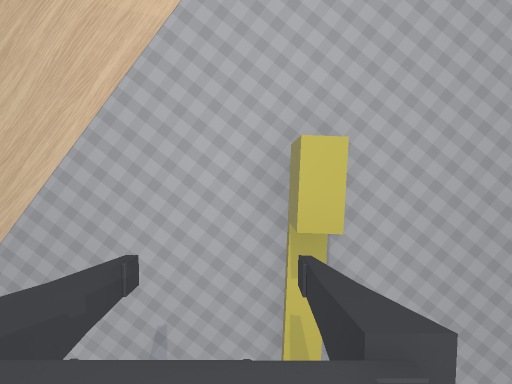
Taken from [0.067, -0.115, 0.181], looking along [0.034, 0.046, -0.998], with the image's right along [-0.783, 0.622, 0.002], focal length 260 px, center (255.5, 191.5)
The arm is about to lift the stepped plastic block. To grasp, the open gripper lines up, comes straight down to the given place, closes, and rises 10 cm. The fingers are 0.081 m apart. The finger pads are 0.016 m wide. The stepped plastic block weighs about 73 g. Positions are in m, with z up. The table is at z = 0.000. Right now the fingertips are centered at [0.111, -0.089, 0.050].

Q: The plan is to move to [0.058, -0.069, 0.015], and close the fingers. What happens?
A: It's held firmly, and lifts cleanly.

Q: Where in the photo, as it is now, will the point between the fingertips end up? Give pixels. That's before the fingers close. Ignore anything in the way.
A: [310, 224]

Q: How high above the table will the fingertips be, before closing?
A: 0.015 m

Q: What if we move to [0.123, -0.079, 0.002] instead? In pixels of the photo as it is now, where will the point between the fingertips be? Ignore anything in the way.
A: [224, 267]

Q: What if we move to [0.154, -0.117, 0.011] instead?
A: [150, 255]
